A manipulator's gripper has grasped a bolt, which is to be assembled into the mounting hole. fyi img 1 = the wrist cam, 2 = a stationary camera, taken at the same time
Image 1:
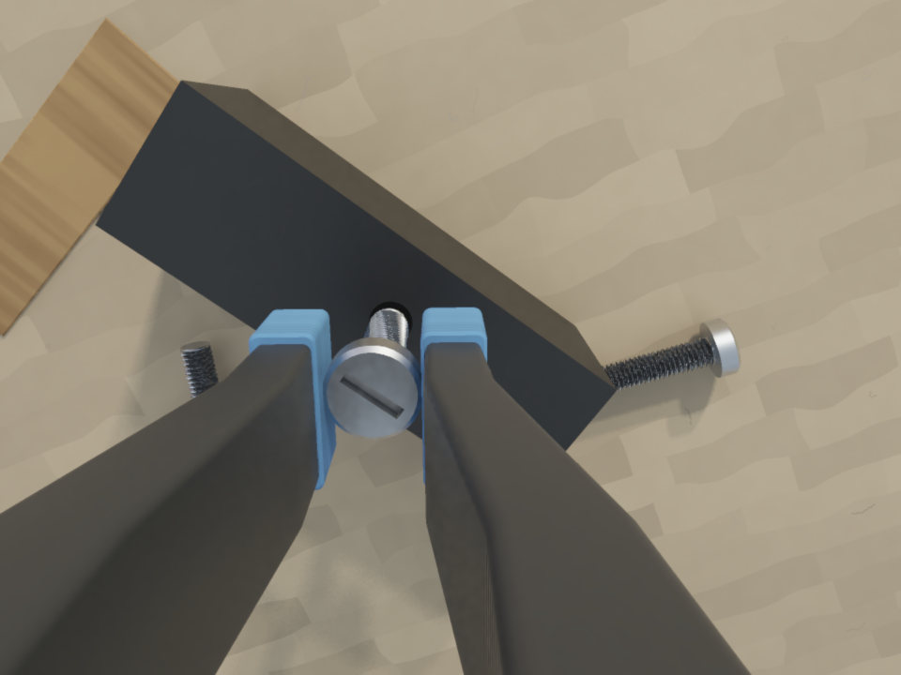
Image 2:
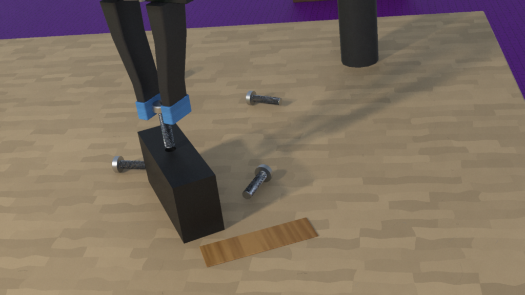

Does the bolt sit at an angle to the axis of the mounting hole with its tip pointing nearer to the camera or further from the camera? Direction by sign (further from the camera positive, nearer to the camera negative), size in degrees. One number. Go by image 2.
0
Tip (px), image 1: x=388, y=327
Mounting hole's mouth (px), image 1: x=390, y=322
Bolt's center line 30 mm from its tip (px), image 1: x=376, y=378
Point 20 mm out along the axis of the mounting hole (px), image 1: x=383, y=353
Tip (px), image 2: x=169, y=145
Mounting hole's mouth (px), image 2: x=170, y=149
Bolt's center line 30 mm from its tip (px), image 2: x=163, y=111
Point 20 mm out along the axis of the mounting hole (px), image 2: x=166, y=126
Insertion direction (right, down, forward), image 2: [0.11, 0.87, 0.48]
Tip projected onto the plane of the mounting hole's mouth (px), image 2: x=170, y=149
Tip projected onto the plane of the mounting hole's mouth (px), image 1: x=389, y=322
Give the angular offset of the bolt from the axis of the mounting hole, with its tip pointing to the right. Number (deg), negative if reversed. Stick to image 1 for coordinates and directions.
0
